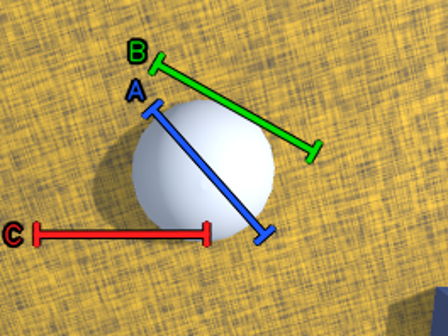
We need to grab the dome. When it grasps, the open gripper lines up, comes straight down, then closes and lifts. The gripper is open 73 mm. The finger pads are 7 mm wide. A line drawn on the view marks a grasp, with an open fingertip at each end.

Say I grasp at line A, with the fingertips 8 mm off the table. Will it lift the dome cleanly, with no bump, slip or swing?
Yes
